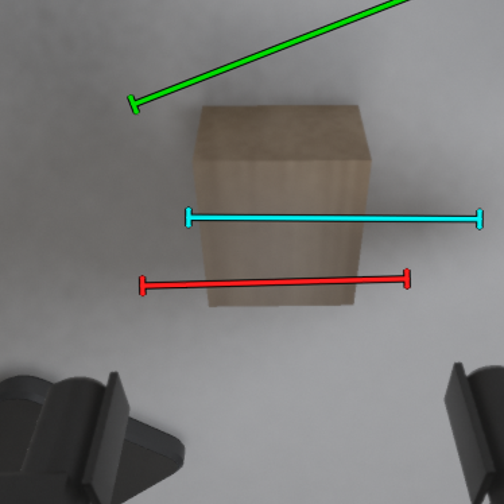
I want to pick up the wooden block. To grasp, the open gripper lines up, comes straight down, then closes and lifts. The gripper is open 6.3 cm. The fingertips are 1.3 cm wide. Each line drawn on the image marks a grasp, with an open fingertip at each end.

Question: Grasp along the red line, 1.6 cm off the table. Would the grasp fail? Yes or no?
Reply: No
